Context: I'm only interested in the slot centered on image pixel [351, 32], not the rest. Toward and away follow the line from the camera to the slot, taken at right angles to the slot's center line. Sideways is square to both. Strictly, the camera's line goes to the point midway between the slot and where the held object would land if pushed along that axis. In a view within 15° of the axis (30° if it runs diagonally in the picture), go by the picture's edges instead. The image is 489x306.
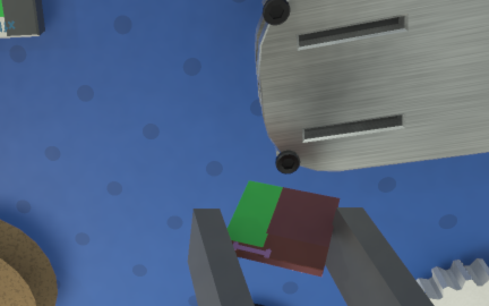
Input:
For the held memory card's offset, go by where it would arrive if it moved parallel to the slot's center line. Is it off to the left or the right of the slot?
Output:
left
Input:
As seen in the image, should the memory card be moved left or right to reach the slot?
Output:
Right
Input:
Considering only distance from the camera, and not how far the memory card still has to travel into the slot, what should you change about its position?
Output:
Move it closer to the camera
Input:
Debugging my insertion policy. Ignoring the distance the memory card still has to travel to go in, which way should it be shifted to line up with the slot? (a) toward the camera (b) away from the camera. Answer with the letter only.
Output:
a
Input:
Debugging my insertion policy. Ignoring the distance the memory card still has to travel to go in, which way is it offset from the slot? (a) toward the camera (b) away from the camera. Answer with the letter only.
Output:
b
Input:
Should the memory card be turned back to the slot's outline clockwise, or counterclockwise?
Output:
counterclockwise
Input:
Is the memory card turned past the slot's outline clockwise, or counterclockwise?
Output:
clockwise
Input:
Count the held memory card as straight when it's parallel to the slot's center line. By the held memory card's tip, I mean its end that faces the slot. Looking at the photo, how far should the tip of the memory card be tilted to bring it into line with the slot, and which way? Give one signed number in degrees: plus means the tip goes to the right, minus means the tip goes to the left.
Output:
-16°
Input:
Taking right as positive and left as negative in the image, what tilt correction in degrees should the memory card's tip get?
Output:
-16°
